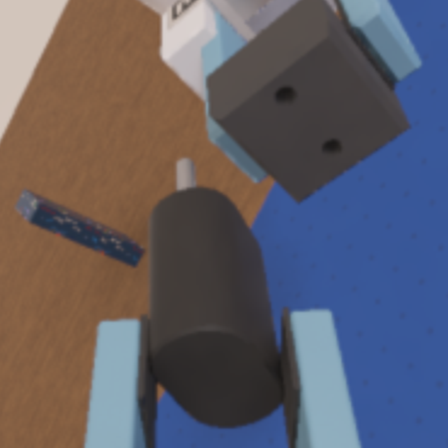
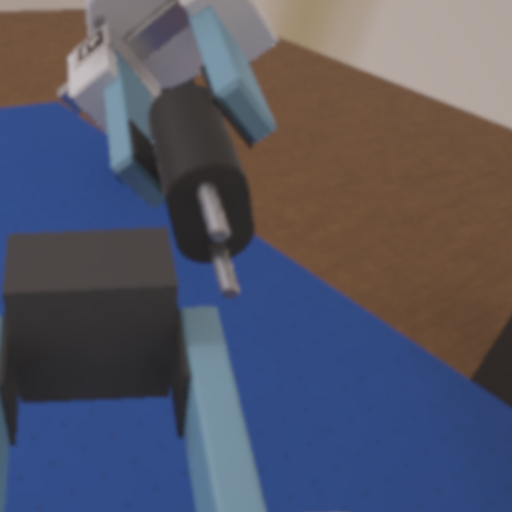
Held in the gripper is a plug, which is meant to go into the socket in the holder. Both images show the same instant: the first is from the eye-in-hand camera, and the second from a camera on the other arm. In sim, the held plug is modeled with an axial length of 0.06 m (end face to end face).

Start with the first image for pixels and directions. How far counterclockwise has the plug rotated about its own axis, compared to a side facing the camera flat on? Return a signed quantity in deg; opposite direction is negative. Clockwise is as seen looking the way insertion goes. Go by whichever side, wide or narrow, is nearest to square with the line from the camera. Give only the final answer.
+23.5
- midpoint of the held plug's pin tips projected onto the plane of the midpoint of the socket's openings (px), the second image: [226, 267]
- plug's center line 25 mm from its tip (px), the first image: [208, 258]
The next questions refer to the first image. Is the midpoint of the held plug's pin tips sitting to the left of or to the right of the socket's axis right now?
left
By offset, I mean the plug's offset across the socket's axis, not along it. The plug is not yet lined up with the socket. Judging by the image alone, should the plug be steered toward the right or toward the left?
Toward the right
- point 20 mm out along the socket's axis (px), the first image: [323, 173]
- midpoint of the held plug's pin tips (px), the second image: [226, 266]
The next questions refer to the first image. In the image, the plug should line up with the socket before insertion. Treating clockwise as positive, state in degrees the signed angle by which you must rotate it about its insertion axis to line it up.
-14.0°
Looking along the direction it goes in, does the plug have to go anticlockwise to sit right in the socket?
Yes
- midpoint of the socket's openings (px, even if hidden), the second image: [90, 281]
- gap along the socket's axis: 0.5 mm
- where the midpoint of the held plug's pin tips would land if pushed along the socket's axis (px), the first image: [203, 191]
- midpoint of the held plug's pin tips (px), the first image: [203, 192]
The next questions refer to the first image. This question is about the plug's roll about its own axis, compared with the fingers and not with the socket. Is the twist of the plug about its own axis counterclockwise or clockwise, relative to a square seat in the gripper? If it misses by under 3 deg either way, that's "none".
counterclockwise
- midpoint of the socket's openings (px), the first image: [309, 123]
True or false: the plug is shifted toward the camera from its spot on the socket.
False
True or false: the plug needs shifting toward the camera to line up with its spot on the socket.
True
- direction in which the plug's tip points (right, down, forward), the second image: [0.04, 0.68, -0.73]
